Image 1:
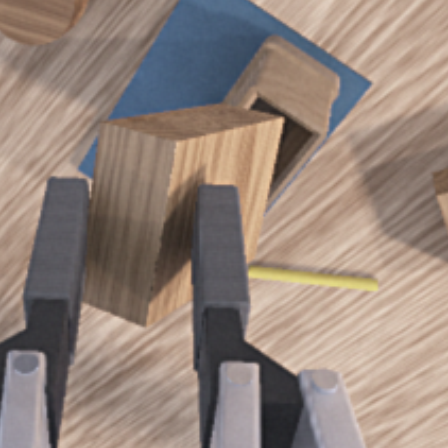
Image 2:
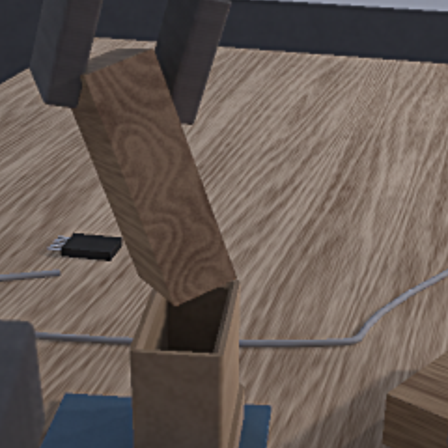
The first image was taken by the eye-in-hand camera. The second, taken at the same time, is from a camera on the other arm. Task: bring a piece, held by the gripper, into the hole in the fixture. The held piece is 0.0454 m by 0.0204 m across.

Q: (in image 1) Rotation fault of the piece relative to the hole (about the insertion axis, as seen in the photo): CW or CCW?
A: CCW
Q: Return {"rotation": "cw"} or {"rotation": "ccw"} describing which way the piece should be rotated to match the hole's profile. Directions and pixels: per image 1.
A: {"rotation": "cw"}
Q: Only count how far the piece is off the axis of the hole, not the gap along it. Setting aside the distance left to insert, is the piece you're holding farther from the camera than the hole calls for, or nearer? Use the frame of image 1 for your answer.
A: Nearer
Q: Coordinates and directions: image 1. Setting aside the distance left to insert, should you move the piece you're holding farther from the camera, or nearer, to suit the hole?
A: Farther
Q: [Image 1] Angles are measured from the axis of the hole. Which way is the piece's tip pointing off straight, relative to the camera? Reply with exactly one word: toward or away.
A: away
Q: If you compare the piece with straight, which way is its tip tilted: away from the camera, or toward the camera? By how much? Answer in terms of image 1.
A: Away from the camera, 10 degrees
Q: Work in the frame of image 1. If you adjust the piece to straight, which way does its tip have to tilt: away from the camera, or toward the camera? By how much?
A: Toward the camera, 10 degrees
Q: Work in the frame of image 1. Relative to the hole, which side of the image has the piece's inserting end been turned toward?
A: Right
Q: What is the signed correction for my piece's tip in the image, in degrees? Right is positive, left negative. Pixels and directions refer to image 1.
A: -18°
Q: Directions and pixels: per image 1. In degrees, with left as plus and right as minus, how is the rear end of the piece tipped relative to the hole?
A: +18°
